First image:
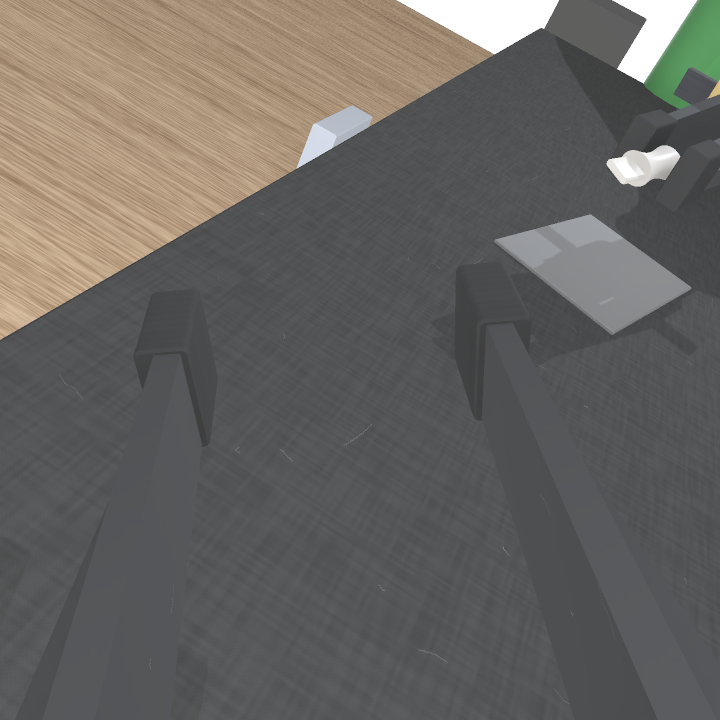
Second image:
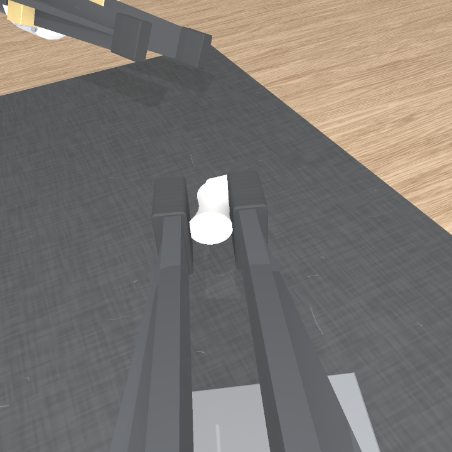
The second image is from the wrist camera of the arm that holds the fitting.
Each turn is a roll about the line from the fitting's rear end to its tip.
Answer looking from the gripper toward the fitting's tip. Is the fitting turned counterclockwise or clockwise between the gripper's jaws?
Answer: counterclockwise

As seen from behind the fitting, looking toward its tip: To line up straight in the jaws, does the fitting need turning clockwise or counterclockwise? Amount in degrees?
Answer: clockwise, 13.6°

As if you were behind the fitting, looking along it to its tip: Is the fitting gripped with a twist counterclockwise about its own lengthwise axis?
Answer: yes

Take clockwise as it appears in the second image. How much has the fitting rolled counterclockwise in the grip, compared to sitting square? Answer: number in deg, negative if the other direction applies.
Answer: 13.6
